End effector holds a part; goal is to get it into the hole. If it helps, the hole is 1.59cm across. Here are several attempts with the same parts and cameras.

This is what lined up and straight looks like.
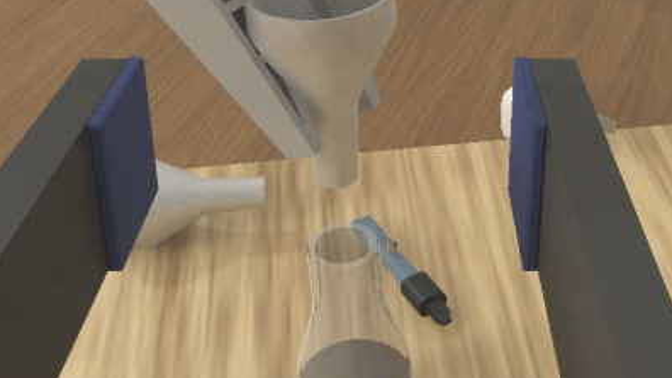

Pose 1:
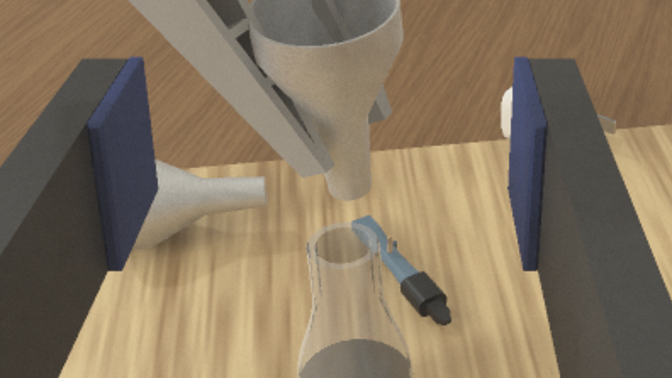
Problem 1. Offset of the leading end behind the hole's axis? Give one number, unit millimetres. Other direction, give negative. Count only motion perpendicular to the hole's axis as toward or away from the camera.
-1.3

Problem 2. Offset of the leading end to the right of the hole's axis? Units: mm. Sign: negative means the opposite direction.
3.4
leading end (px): (350, 186)
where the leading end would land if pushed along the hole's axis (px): (355, 246)
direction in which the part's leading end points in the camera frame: [0.08, 0.79, 0.61]
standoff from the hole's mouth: 21.1 mm

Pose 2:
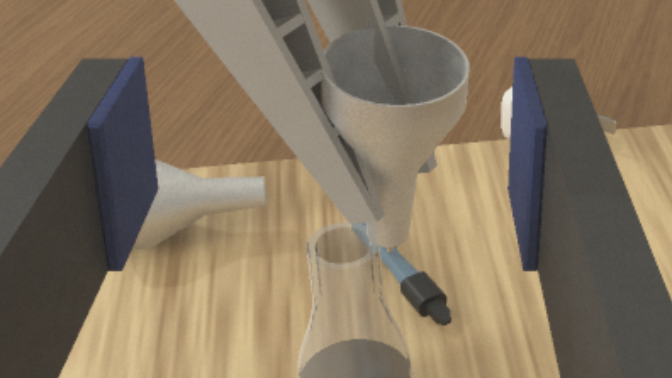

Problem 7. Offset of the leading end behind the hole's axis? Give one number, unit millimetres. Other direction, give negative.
-3.0

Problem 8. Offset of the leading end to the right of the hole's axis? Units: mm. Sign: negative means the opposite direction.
12.7
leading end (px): (387, 232)
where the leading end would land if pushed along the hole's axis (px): (388, 248)
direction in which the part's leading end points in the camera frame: [-0.04, 0.79, 0.61]
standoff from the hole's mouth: 5.4 mm

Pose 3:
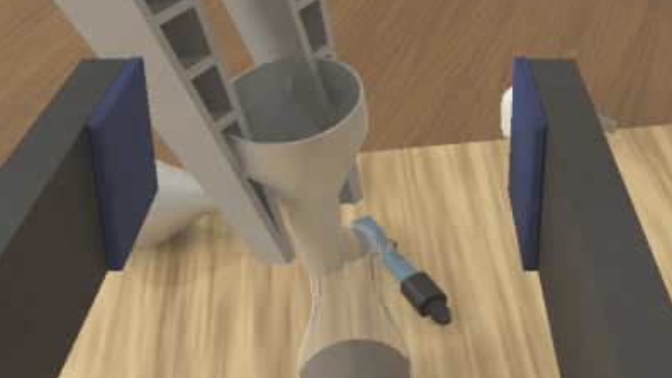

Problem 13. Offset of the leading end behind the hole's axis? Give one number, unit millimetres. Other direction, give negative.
-6.9

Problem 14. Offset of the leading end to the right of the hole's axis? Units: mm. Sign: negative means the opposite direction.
-5.7
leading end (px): (324, 261)
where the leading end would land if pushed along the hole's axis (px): (324, 263)
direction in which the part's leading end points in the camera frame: [0.11, 0.78, 0.62]
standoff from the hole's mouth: 0.8 mm

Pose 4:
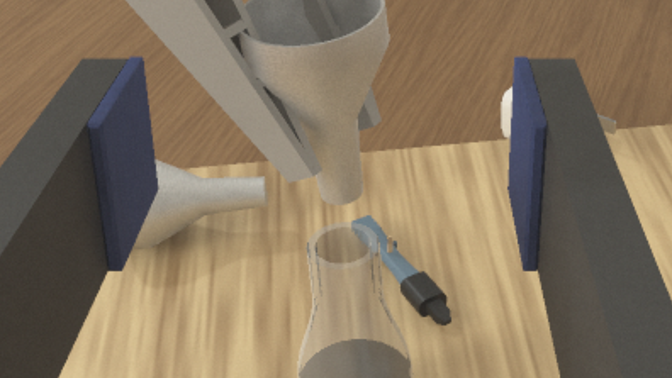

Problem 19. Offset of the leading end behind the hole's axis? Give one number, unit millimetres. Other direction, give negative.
1.4

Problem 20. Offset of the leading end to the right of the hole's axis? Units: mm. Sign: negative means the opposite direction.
1.1
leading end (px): (342, 191)
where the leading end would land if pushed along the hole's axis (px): (346, 241)
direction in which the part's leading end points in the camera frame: [0.10, 0.82, 0.56]
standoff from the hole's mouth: 17.6 mm

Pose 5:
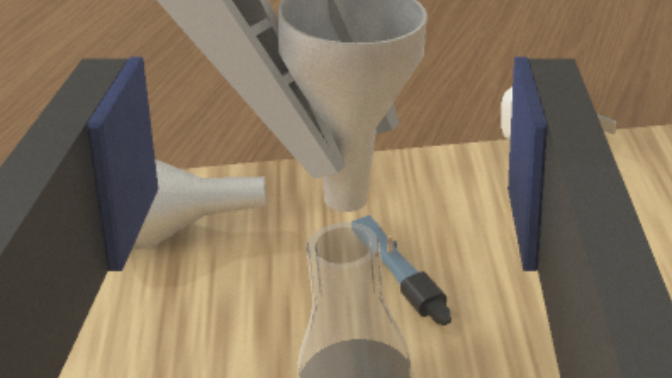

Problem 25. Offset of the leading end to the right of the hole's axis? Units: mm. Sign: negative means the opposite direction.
1.9
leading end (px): (345, 199)
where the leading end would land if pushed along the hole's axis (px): (349, 244)
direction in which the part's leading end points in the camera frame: [-0.06, 0.85, 0.52]
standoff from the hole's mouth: 16.0 mm

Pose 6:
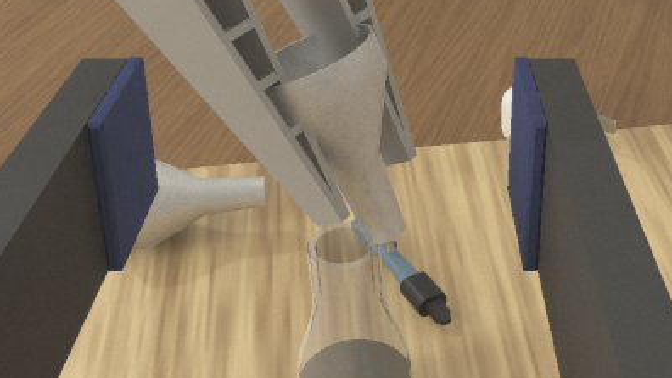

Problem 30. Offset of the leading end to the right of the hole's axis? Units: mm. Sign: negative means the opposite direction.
12.4
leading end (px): (386, 232)
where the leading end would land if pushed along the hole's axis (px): (387, 242)
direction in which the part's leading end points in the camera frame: [0.36, 0.86, 0.37]
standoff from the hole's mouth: 3.7 mm

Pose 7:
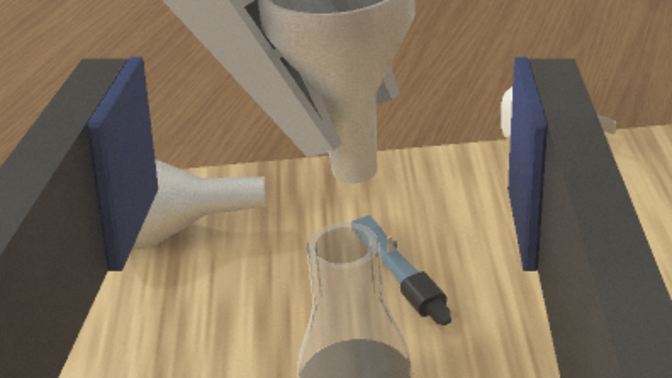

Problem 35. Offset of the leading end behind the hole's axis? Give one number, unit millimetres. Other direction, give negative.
-5.5

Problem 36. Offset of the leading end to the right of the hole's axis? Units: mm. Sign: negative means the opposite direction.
5.0
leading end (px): (354, 169)
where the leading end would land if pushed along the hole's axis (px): (362, 256)
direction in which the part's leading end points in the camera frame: [0.06, 0.81, 0.58]
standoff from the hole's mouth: 29.4 mm
